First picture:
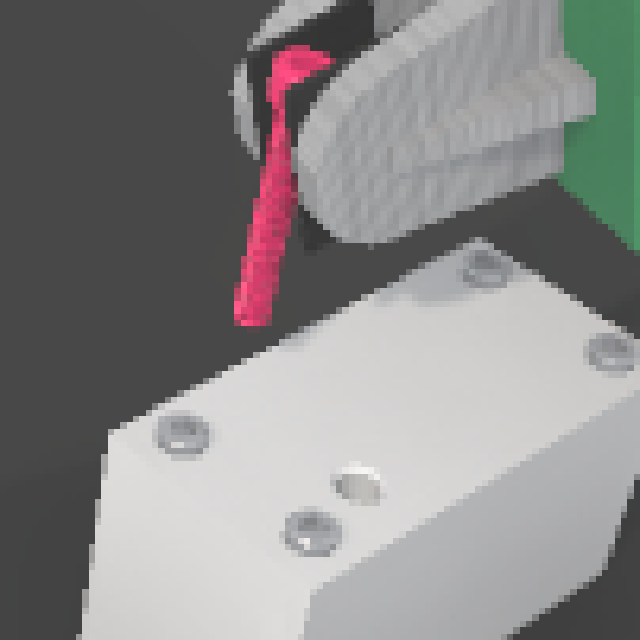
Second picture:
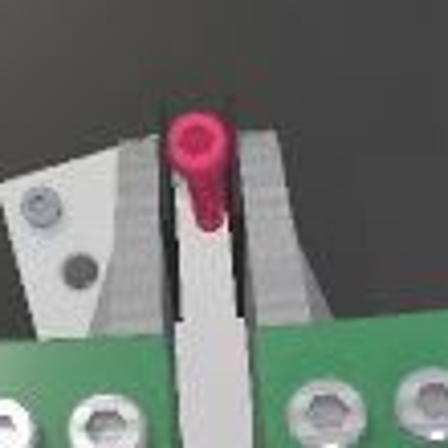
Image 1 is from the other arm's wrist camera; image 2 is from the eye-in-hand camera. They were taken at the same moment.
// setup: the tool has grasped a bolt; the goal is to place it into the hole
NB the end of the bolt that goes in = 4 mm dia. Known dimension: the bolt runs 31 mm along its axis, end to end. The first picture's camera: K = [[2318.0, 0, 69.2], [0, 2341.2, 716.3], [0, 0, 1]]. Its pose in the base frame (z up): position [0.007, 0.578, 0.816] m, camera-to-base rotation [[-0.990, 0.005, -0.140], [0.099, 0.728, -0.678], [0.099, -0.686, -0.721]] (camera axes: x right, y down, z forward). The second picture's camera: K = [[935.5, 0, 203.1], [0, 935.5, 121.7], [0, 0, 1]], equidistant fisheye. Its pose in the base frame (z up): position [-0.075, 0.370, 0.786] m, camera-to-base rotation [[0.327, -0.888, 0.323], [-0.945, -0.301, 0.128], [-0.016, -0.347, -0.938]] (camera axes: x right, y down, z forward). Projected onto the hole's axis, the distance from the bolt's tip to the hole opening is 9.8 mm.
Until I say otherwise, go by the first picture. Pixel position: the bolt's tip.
(250, 317)

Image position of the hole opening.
(359, 484)

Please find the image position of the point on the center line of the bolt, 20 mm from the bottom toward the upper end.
(285, 158)

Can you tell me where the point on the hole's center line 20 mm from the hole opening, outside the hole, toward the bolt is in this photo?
(397, 331)

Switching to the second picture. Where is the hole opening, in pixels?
(80, 271)

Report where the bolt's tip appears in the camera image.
(209, 218)

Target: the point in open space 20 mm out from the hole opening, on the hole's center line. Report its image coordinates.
(56, 239)

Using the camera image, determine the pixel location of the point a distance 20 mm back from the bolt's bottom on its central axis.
(202, 173)

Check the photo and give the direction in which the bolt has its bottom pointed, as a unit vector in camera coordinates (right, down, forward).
[0.05, 0.34, 0.94]

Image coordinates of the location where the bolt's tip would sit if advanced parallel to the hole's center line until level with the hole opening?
(210, 235)

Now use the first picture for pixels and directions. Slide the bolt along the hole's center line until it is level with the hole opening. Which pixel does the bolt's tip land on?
(237, 389)

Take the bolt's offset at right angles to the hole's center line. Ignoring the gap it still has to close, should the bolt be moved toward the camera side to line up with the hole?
Yes

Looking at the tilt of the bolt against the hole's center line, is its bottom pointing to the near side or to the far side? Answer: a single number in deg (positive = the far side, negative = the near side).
1

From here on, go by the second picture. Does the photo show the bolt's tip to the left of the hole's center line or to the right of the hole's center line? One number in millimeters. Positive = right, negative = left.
18

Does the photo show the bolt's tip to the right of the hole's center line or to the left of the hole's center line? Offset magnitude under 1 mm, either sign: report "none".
Right

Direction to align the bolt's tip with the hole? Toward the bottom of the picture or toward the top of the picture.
Down

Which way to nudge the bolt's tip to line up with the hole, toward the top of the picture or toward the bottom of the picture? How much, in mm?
5 mm down
